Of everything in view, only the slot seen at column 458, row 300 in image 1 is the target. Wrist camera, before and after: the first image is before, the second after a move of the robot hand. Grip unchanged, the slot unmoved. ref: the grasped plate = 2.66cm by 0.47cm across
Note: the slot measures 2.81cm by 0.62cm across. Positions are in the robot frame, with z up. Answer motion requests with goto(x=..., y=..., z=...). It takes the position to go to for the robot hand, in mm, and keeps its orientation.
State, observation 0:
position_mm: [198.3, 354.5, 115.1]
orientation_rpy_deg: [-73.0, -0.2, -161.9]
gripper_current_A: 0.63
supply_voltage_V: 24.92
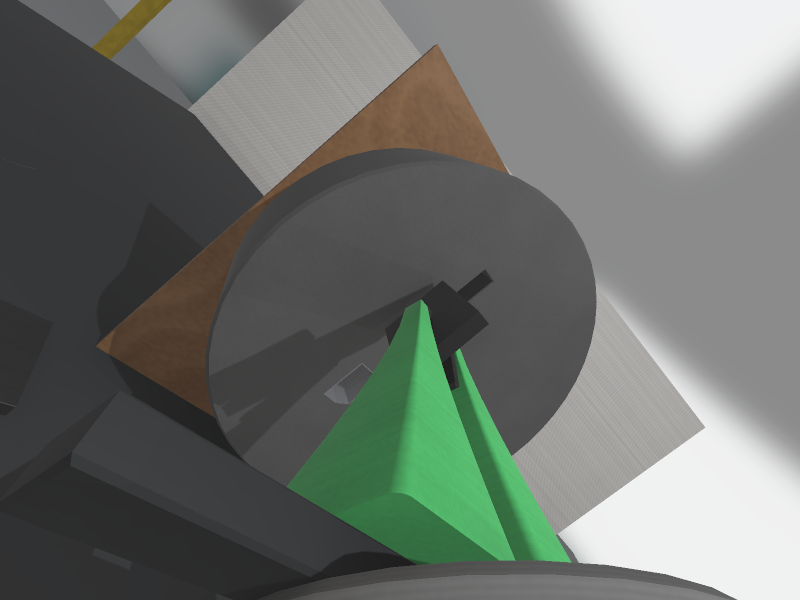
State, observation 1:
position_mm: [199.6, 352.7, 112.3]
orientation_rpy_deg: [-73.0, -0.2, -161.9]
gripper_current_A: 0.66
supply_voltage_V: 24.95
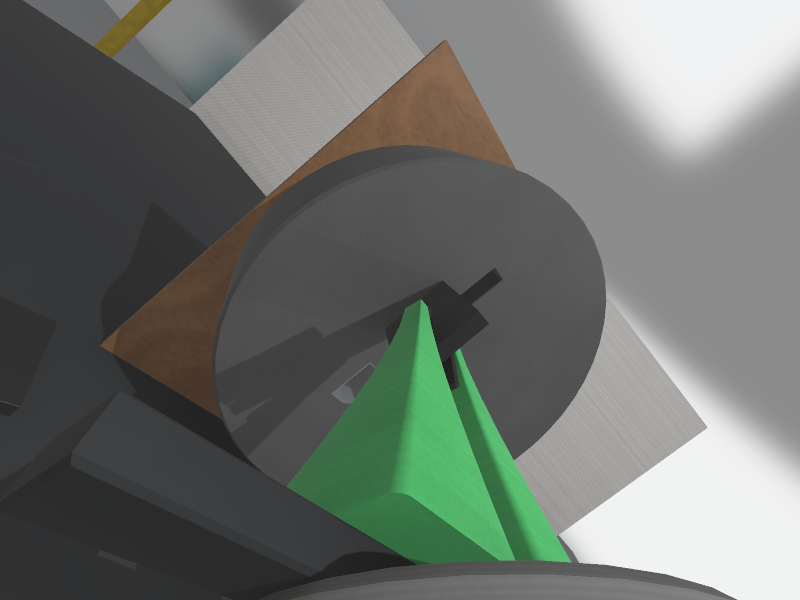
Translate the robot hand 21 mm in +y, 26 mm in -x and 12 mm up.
goto(x=173.6, y=373.7, z=124.3)
